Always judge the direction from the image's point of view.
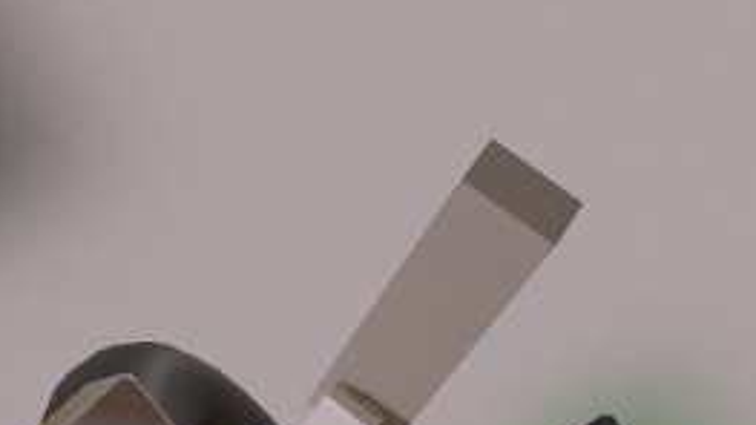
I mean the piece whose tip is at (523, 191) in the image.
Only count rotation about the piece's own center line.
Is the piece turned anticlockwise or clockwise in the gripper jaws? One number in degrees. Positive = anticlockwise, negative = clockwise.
5
